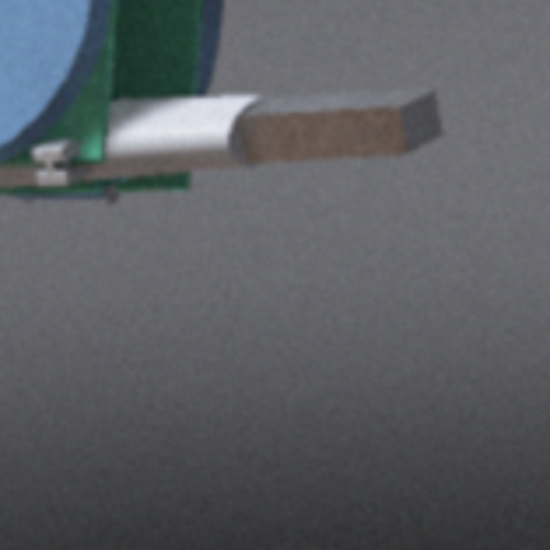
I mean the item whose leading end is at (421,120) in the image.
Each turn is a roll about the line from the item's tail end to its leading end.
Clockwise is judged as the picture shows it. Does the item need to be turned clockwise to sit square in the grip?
yes
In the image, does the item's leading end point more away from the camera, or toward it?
toward
